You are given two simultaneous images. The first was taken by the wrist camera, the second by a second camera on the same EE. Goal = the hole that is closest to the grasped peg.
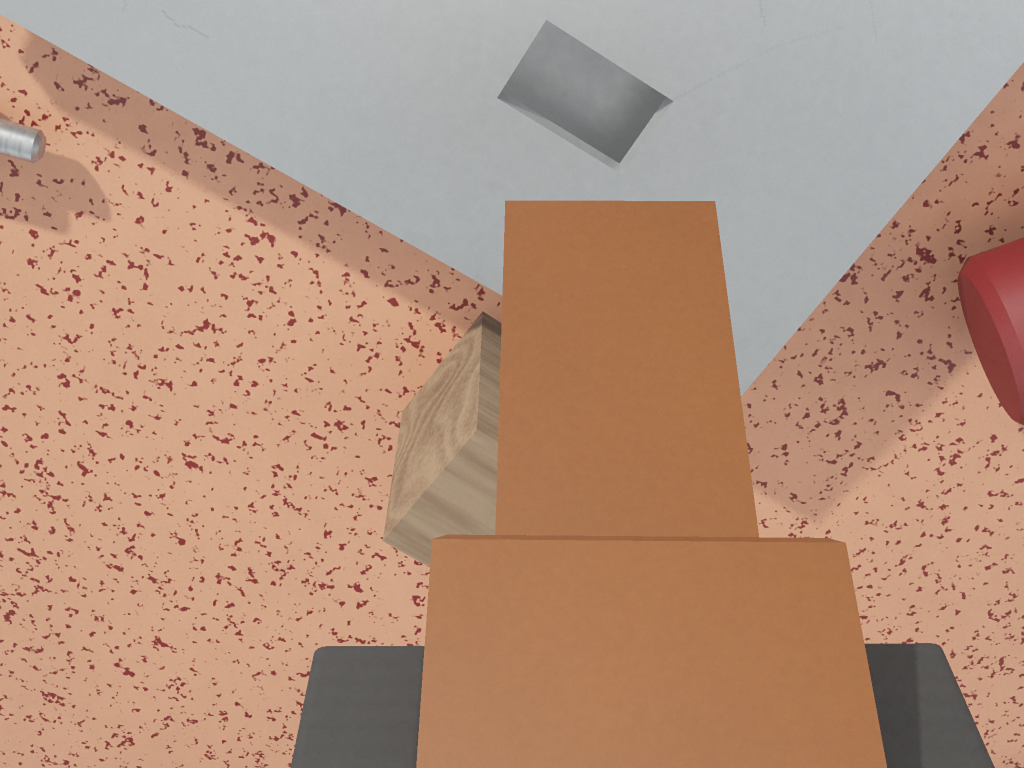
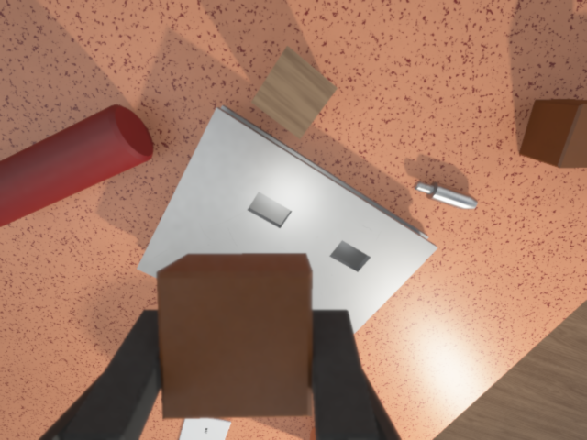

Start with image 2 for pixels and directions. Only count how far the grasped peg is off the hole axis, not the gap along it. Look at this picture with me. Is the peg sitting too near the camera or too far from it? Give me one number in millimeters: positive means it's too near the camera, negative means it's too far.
-1.4 mm
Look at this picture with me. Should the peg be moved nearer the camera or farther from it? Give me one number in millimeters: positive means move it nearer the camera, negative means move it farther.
+1.4 mm
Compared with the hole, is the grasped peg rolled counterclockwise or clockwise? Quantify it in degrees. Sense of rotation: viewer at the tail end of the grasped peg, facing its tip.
Counterclockwise, 32.4 degrees
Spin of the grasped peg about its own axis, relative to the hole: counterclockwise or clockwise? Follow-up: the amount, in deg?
Counterclockwise, 32.4 degrees
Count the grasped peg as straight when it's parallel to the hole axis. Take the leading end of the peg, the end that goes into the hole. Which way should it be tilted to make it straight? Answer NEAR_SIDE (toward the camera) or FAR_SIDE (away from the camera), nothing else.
NEAR_SIDE
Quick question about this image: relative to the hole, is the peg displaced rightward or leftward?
It's displaced rightward.
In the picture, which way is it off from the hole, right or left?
right
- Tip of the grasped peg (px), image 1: (606, 244)
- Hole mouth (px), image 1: (585, 99)
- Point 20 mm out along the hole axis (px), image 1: (593, 145)
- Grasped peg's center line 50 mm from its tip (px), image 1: (627, 684)
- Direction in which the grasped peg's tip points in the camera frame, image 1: [0.02, -0.78, 0.63]
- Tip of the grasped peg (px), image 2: (262, 268)
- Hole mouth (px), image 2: (269, 210)
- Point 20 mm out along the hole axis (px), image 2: (267, 226)
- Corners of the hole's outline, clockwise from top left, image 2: (258, 191), (292, 211), (280, 228), (247, 210)
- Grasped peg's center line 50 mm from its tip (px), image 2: (245, 317)
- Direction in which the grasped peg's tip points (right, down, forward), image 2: [-0.02, -0.08, 1.00]
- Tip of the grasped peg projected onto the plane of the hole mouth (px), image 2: (270, 213)
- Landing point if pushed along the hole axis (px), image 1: (581, 89)
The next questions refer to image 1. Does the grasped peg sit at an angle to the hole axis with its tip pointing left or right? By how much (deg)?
Right, 4.8 degrees
